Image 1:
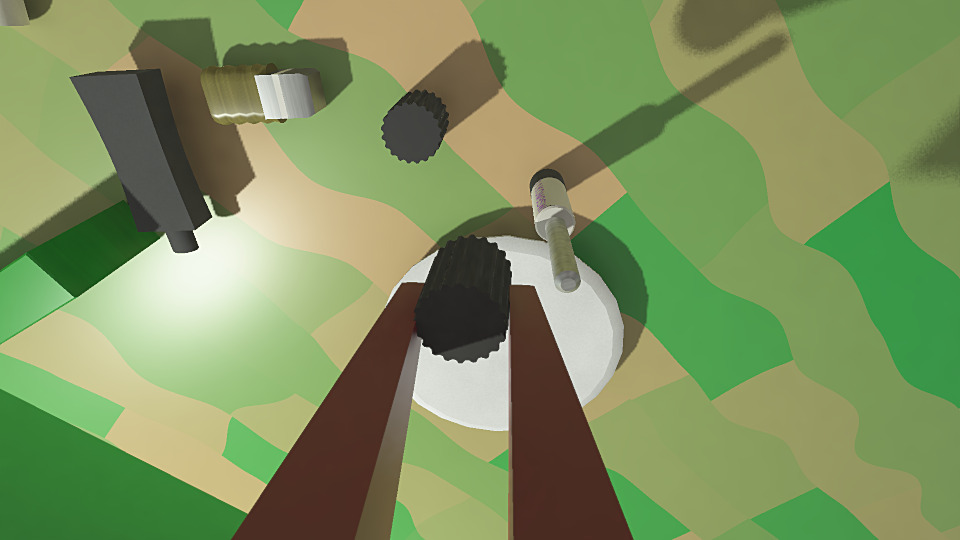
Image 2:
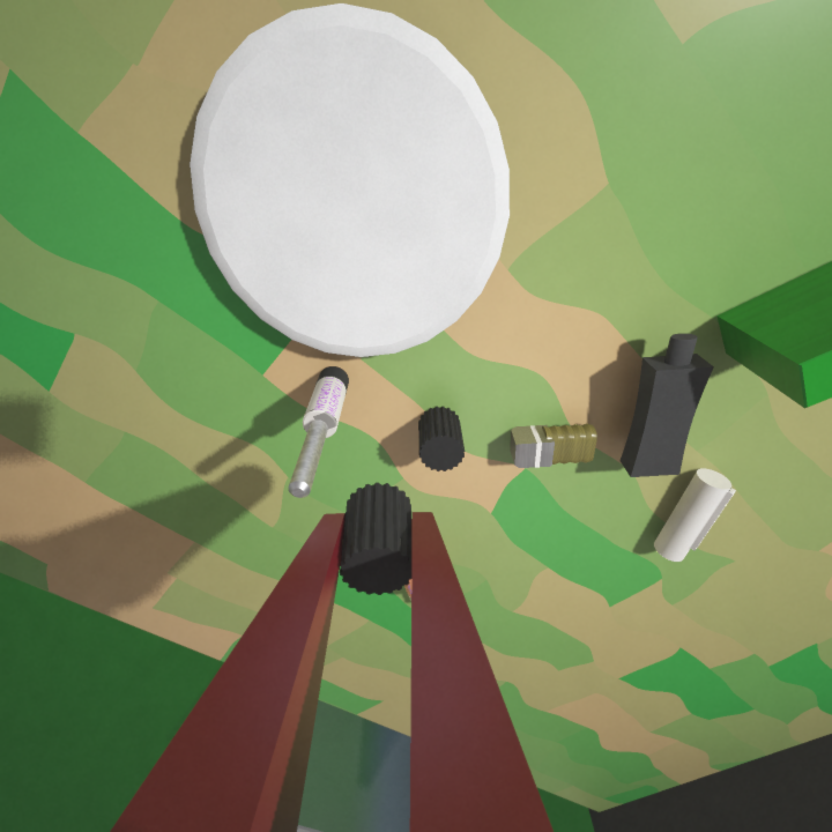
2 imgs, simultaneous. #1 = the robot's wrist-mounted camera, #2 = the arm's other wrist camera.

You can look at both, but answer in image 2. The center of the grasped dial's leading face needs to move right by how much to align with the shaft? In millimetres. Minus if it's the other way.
-24.9
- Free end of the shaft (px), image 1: (568, 284)
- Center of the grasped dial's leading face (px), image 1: (472, 271)
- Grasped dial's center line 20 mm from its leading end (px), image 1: (462, 314)
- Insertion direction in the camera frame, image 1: [0.03, -0.49, 0.87]
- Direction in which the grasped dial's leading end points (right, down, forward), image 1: [0.08, -0.47, 0.88]
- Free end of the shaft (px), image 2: (298, 492)
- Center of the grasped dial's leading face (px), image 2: (378, 506)
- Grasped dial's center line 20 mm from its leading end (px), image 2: (377, 560)
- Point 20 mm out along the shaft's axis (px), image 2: (282, 543)
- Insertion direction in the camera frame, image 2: [-0.01, -0.54, 0.84]
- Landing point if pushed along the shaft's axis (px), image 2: (379, 502)
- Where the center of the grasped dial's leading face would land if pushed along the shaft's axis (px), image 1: (472, 267)
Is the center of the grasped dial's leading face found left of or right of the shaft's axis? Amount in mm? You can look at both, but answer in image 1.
Left, 24.1 mm
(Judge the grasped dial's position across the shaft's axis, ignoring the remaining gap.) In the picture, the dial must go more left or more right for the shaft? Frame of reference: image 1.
More right
